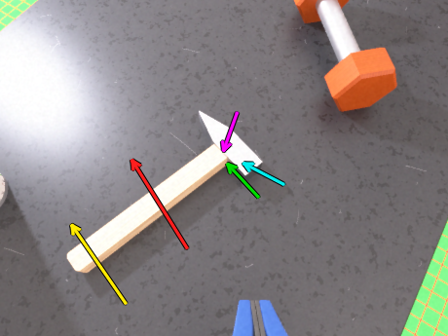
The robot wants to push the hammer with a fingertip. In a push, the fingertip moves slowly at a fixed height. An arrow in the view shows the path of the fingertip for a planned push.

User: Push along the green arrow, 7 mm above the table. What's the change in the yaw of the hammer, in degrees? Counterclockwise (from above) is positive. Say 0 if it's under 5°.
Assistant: 0
